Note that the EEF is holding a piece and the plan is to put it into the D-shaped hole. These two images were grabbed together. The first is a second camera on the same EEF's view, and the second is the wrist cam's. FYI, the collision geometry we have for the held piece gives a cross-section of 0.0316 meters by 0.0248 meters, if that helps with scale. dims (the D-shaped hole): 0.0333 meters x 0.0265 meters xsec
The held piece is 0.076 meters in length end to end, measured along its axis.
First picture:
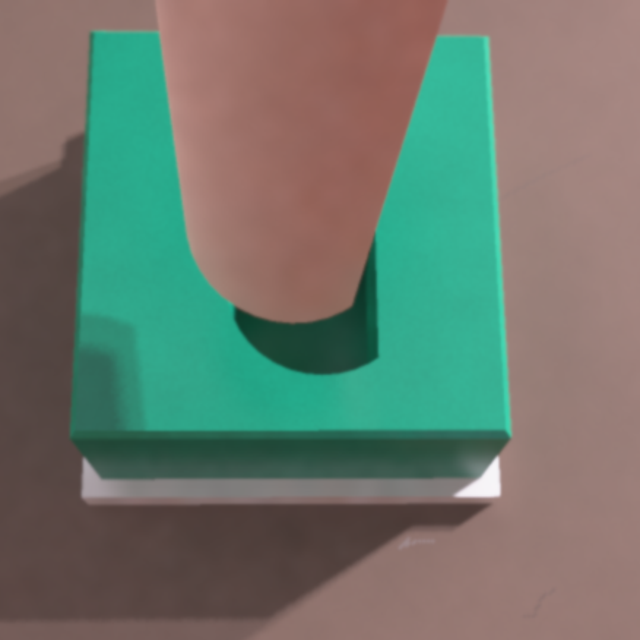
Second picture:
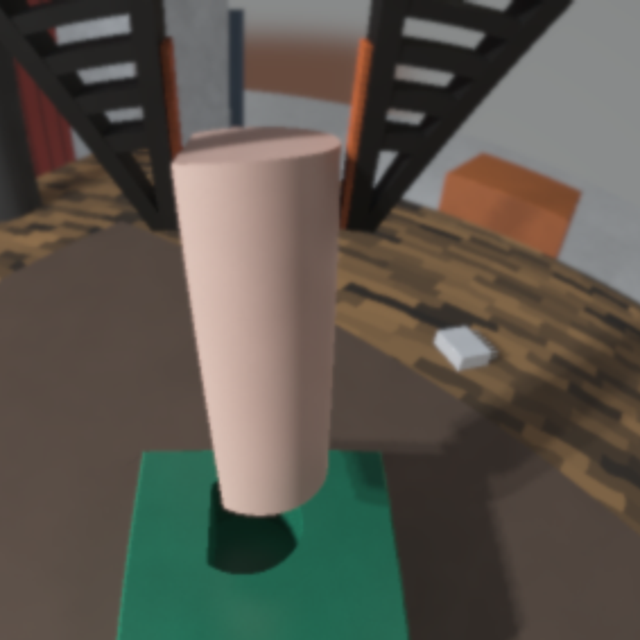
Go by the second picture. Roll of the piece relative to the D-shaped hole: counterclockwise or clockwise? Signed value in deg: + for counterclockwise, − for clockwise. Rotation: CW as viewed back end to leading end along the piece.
0
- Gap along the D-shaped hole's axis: 23.5 mm
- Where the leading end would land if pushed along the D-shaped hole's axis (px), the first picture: (291, 293)
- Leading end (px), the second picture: (262, 464)
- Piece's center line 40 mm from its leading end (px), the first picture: (310, 51)
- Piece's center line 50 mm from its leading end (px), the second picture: (249, 277)
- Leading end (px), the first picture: (291, 221)
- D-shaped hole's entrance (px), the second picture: (243, 522)
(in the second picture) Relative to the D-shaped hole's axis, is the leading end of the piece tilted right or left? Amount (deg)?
Right, 3 degrees
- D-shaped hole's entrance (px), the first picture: (321, 286)
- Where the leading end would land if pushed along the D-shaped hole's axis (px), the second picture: (262, 517)
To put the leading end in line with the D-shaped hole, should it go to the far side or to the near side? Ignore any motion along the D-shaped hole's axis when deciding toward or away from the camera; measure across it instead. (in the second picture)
Near side
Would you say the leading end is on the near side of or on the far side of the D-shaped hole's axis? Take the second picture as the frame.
Far side
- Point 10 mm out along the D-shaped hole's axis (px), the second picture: (242, 501)
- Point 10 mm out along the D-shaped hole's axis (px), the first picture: (323, 258)
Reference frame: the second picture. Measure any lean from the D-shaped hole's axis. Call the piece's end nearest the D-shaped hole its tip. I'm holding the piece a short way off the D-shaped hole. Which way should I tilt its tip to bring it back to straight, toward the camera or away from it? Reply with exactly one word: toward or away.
away
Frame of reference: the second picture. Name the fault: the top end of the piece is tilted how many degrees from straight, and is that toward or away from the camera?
5 degrees away from the camera
